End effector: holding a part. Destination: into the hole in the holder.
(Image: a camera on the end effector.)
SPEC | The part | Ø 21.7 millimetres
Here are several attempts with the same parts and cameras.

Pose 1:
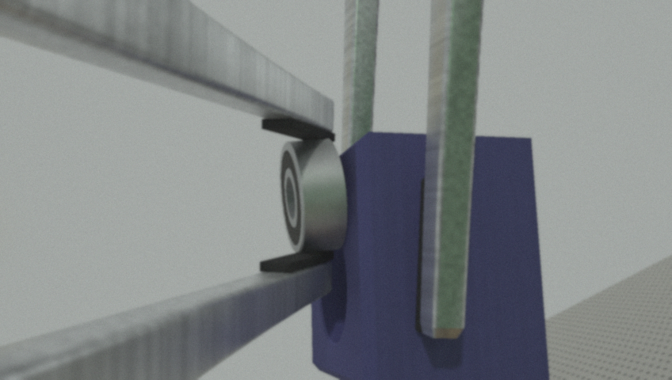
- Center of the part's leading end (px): [331, 193]
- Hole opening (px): [331, 287]
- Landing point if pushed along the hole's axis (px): [338, 193]
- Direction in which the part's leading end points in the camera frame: [0.96, -0.10, 0.25]

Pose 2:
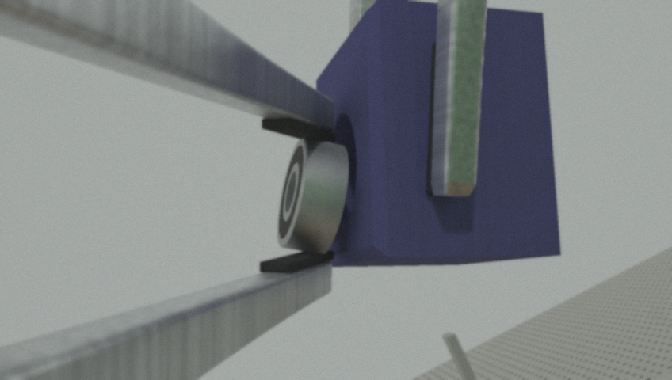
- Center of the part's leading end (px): [331, 199]
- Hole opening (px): [340, 170]
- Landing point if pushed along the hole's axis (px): [343, 199]
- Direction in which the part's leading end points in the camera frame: [0.95, 0.19, 0.24]

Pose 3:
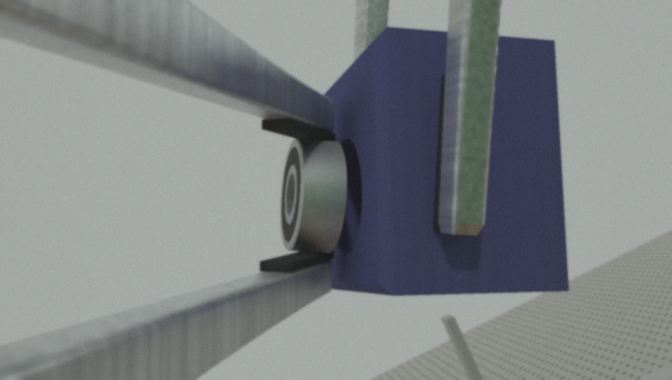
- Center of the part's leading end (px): [331, 197]
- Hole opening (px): [345, 196]
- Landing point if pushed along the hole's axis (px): [345, 197]
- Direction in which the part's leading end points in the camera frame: [0.96, 0.07, 0.25]

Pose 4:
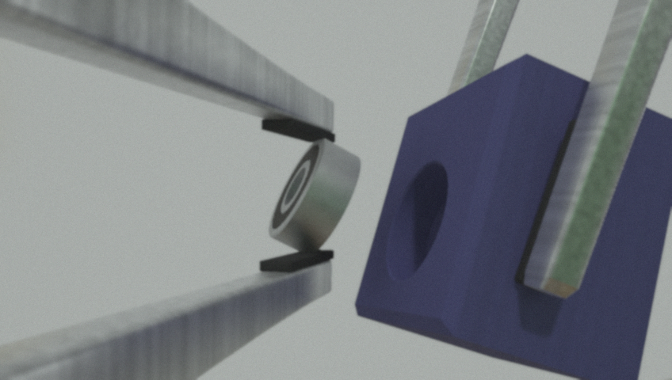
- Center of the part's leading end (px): [331, 205]
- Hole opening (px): [414, 220]
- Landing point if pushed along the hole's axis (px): [386, 224]
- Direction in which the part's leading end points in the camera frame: [0.86, 0.45, 0.24]

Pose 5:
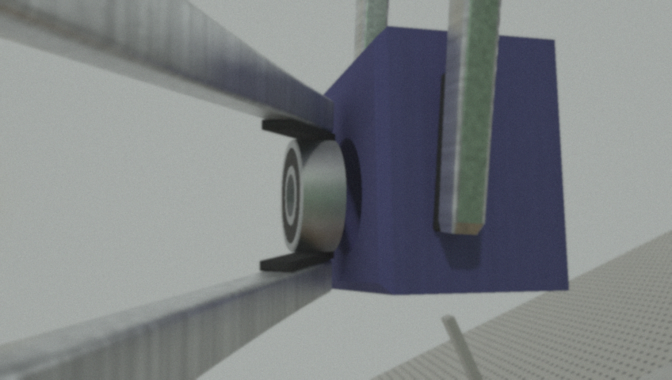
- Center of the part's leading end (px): [331, 196]
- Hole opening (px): [345, 196]
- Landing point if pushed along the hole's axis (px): [345, 196]
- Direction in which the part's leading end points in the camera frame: [0.97, 0.01, 0.25]

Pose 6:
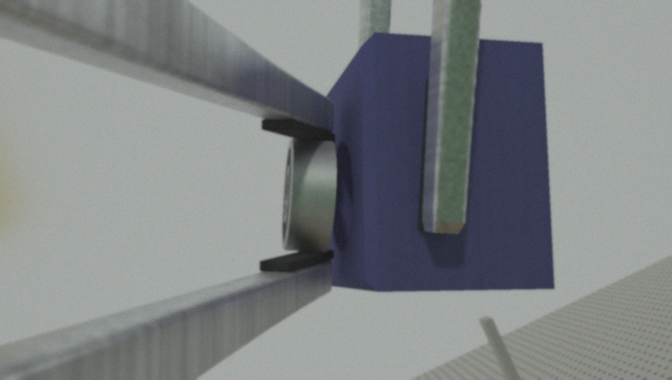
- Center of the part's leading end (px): [328, 196]
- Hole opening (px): [340, 196]
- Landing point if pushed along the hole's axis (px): [345, 197]
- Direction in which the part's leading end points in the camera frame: [0.99, 0.07, 0.13]

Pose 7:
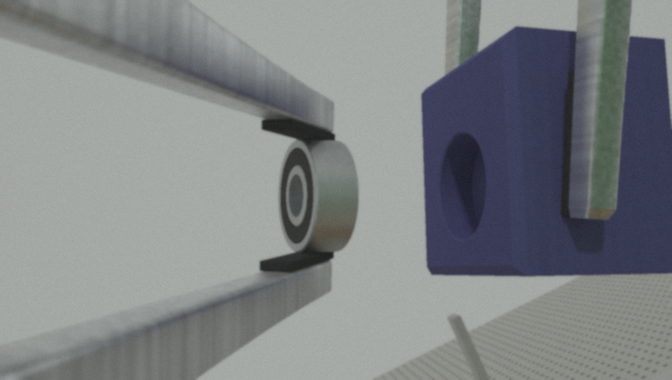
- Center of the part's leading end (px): [335, 196]
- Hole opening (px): [460, 186]
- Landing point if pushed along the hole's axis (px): [463, 197]
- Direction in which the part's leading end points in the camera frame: [0.92, 0.01, 0.40]

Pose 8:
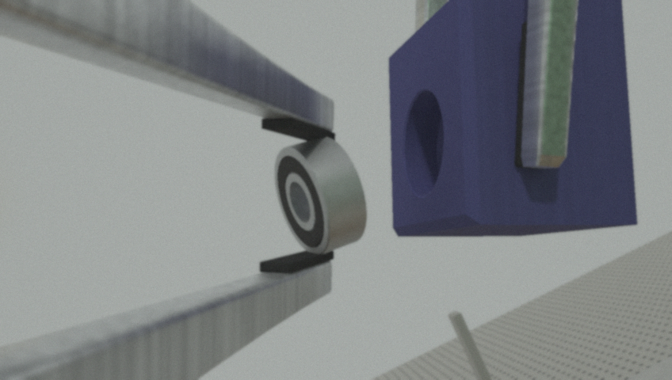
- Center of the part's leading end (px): [336, 190]
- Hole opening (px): [421, 143]
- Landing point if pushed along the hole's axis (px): [429, 191]
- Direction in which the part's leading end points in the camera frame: [0.85, -0.28, 0.44]
